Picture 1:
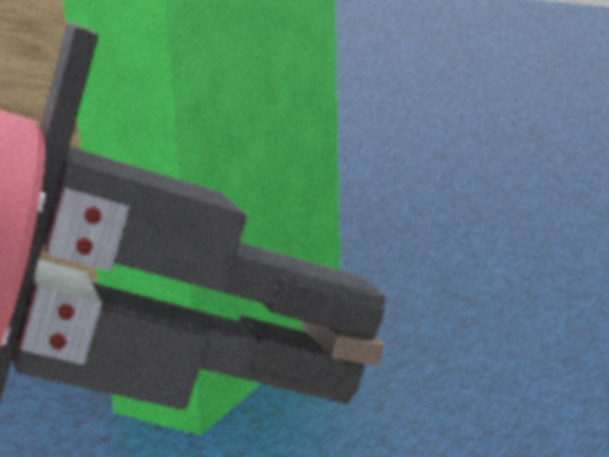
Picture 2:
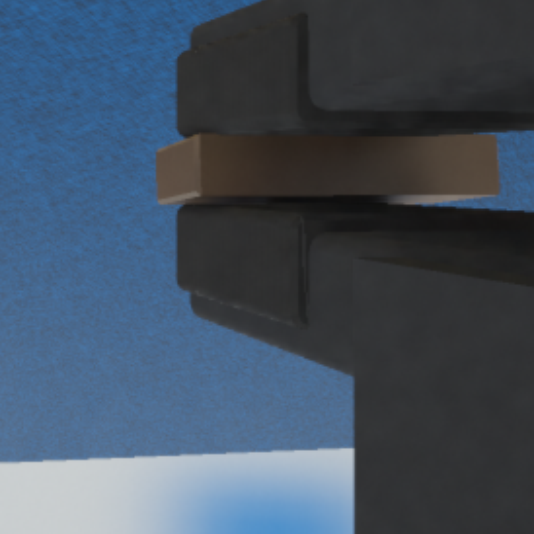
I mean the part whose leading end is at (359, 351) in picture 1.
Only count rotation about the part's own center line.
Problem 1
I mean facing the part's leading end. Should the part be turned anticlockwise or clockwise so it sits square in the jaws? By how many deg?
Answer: 6 deg clockwise

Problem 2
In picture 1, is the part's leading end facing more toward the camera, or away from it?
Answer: toward

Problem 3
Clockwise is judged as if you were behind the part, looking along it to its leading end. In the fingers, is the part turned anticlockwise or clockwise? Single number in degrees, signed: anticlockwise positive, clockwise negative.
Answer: -6
